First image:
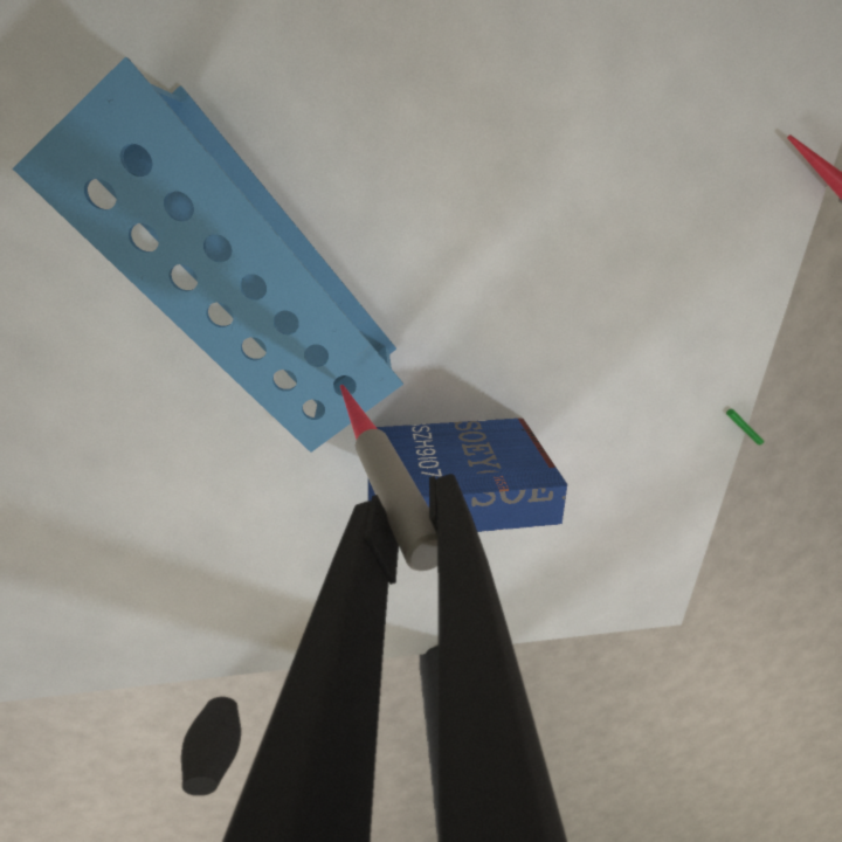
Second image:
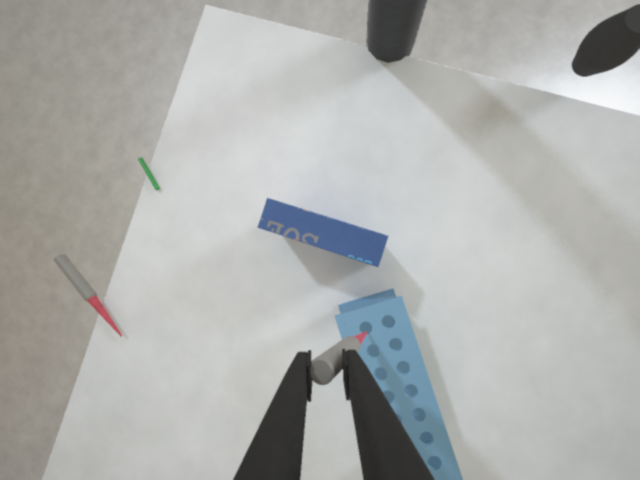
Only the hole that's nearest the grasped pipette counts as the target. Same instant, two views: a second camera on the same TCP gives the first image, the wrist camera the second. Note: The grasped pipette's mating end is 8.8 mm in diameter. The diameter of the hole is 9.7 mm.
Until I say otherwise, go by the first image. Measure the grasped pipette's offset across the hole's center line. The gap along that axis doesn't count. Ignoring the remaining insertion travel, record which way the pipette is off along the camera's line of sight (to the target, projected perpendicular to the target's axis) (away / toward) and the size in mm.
Toward, 1.6 mm
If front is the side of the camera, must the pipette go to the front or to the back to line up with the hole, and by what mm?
To the back, 1.6 mm.
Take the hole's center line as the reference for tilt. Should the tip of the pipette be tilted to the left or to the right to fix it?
The tip should be tilted to the right.
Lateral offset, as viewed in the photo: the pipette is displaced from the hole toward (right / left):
Left
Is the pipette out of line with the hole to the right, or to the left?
left
